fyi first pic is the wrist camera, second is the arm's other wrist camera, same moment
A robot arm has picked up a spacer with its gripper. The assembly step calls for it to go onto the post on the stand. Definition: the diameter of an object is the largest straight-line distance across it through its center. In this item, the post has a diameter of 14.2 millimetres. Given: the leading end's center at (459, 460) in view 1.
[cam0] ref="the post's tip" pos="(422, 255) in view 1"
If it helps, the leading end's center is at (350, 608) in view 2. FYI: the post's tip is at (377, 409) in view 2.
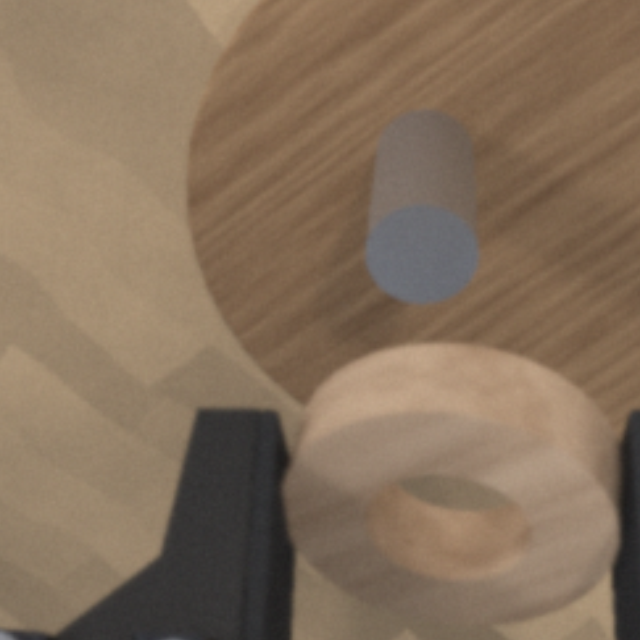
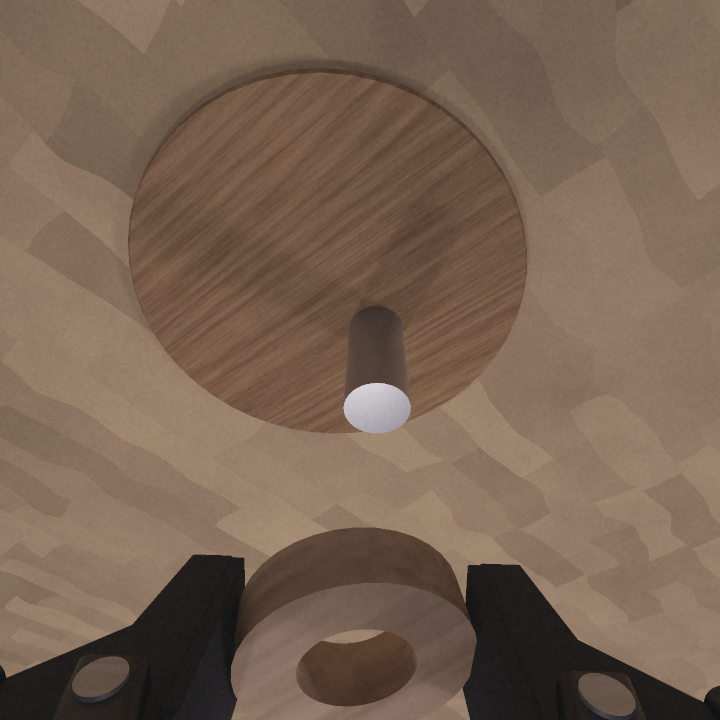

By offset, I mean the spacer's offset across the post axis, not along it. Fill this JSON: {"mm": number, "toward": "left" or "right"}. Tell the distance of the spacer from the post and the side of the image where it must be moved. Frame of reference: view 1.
{"mm": 4.2, "toward": "left"}
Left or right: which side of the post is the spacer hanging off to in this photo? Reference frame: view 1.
right
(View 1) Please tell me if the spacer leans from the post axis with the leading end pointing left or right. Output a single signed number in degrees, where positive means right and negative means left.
7
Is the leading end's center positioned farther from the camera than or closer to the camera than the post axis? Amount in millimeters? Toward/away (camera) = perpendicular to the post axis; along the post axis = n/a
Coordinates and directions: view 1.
0.5 mm closer
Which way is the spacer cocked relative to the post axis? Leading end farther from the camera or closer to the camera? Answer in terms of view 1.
Closer
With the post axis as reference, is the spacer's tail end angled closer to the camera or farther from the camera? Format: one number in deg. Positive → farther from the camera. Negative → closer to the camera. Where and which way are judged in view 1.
10
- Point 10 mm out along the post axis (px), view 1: (420, 296)
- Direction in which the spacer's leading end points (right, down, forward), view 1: [0.13, -0.66, 0.74]
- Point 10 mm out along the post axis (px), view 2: (377, 443)
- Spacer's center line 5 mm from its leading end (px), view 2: (354, 641)
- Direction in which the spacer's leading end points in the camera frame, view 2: [-0.11, -0.43, 0.90]
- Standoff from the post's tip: 41.8 mm
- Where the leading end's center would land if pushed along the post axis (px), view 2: (357, 410)
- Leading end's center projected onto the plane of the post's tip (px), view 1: (455, 251)
